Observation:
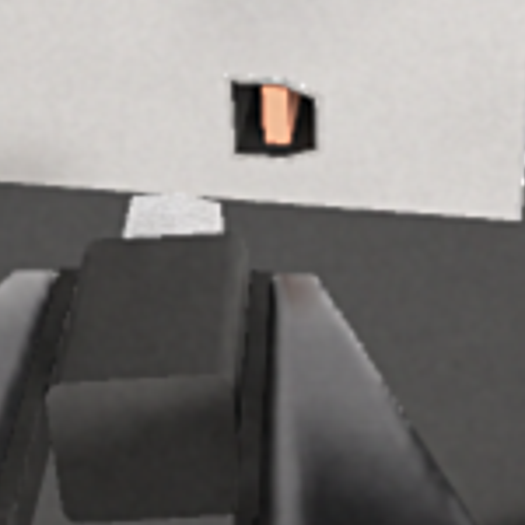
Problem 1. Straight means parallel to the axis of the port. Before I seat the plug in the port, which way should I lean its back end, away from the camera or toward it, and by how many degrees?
Away from the camera, by 18 degrees.

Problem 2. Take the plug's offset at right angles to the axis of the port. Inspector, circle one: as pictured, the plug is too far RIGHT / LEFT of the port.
Left

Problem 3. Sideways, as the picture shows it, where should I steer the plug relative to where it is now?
Further right

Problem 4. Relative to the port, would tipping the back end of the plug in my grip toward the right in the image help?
No
